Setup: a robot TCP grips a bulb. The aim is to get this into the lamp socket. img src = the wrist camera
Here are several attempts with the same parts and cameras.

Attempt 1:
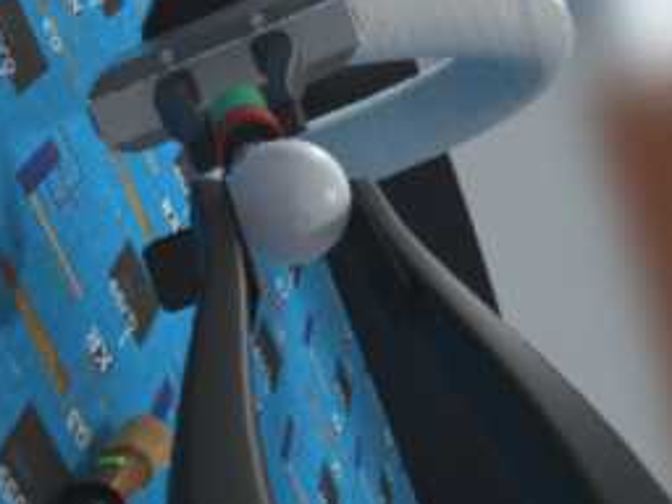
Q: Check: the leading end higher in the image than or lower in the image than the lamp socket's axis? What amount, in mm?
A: Lower, 1 mm

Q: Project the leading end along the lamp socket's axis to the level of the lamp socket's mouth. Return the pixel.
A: [254, 156]

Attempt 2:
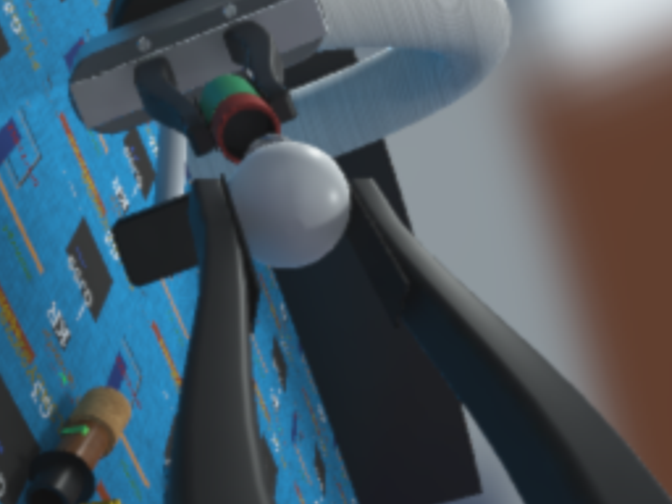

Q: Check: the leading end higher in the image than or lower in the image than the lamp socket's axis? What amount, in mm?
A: Higher, 1 mm

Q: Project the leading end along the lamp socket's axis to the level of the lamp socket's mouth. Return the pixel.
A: [250, 129]

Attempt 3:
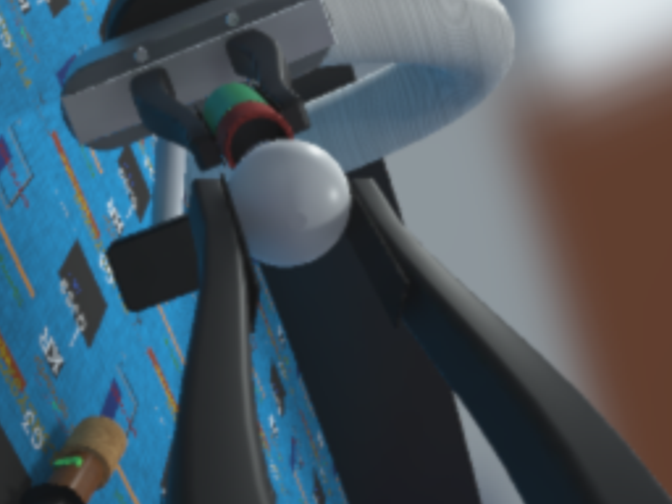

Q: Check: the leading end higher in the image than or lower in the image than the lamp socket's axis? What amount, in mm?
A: Lower, 2 mm

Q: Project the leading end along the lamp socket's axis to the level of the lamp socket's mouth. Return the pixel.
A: [259, 157]

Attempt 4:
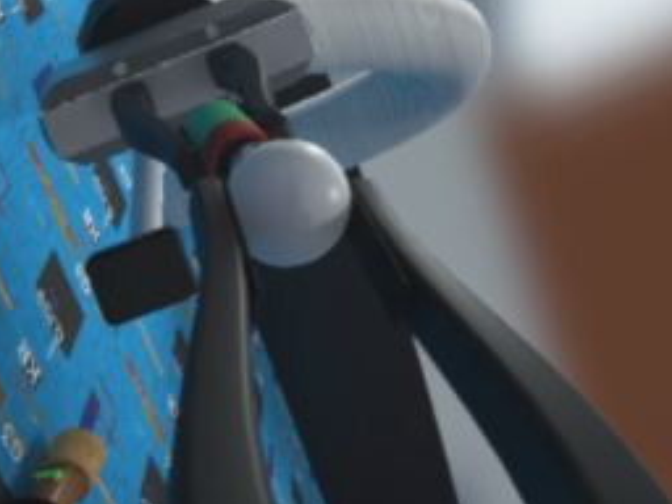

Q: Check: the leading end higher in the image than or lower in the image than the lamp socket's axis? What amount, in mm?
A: Higher, 1 mm

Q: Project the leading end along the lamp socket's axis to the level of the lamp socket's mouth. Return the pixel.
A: [251, 160]

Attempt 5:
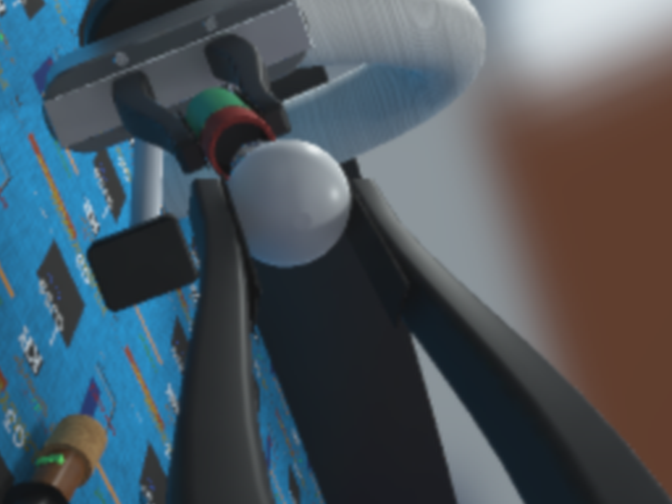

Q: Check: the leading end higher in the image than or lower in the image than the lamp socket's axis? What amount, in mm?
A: 0 mm

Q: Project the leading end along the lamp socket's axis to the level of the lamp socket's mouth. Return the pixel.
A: [243, 150]

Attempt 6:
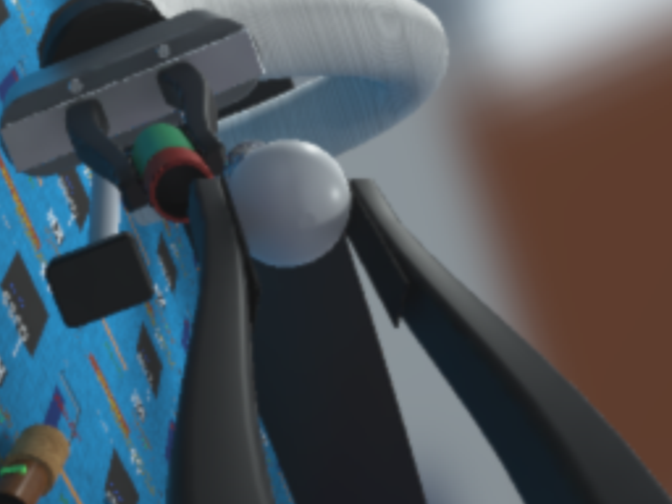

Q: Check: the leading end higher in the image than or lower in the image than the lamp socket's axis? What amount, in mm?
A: Higher, 11 mm

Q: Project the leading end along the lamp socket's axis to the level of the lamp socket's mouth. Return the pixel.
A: [227, 143]

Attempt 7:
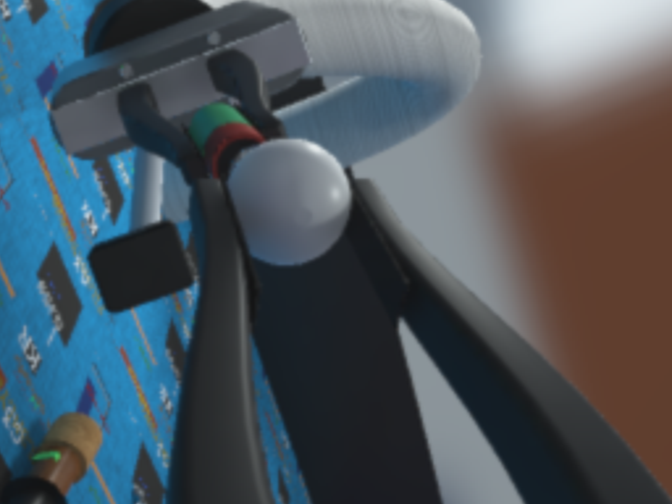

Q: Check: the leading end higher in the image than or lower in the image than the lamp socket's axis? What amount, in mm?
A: Higher, 5 mm

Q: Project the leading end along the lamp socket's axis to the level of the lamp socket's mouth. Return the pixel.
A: [233, 143]

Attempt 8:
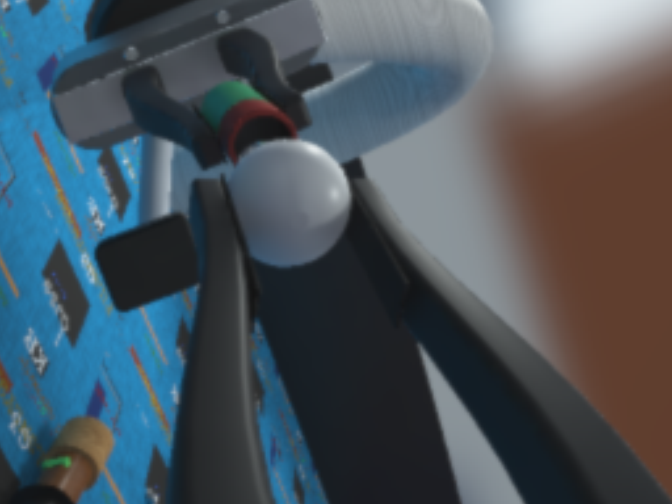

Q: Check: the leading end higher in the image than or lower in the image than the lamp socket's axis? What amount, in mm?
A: Lower, 3 mm

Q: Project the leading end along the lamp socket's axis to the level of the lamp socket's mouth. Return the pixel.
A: [254, 158]
